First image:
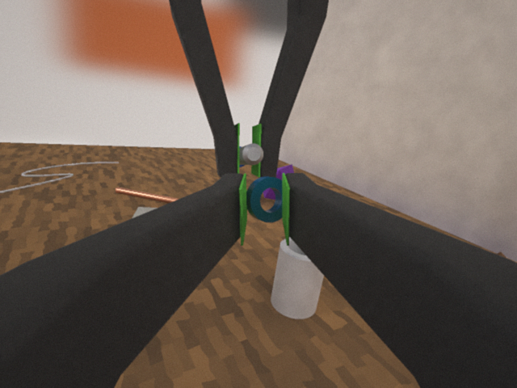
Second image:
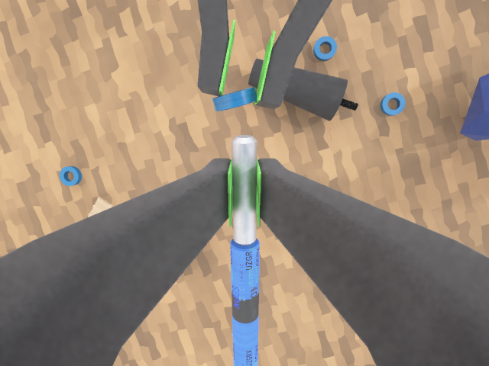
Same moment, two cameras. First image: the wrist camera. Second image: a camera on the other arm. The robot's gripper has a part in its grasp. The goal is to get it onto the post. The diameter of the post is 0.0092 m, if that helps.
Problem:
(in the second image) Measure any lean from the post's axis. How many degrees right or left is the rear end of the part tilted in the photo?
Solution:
14° left.
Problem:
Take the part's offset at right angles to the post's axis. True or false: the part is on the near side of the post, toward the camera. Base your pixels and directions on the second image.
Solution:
False
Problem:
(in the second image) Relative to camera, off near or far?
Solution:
Far
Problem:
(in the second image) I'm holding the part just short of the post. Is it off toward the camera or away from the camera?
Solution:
It's off away from the camera.
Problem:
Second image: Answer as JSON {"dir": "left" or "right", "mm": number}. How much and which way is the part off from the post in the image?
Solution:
{"dir": "left", "mm": 2.6}
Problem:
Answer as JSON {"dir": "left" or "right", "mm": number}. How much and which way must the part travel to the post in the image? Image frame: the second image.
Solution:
{"dir": "right", "mm": 2.6}
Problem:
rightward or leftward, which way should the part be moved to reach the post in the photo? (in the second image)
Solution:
rightward
